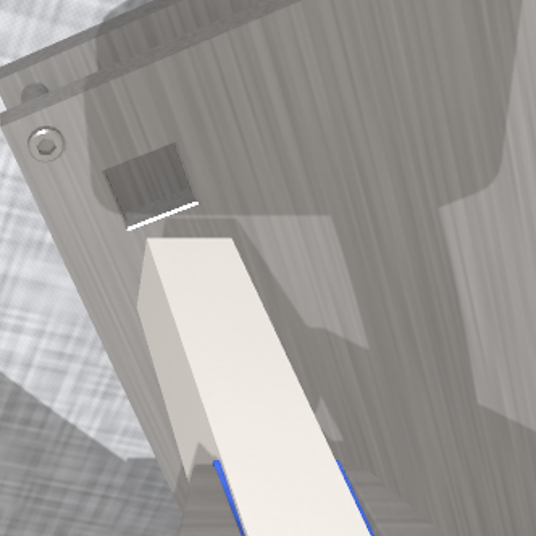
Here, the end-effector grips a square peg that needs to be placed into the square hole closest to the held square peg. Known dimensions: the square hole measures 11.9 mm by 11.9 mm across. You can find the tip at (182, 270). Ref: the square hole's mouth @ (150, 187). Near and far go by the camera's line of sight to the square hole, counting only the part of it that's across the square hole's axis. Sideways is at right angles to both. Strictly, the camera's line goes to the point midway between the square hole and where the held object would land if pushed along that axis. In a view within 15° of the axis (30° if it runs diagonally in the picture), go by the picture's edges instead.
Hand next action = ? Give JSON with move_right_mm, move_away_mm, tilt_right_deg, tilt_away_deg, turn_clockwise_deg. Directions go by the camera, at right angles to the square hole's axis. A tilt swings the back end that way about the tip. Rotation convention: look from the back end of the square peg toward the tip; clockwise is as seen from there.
{"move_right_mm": 0.0, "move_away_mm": 2.9, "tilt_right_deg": 0, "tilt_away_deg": 0, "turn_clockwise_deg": -25}

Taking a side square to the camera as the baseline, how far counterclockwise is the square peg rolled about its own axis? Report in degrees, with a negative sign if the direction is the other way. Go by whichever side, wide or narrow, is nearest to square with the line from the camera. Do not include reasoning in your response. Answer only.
-24

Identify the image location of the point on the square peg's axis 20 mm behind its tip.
(215, 359)

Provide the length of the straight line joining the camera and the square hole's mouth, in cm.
17.6 cm

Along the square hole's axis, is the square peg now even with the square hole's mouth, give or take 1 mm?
No

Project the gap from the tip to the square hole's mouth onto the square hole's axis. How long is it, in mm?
28.7 mm

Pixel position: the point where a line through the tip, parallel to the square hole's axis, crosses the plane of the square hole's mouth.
(145, 173)
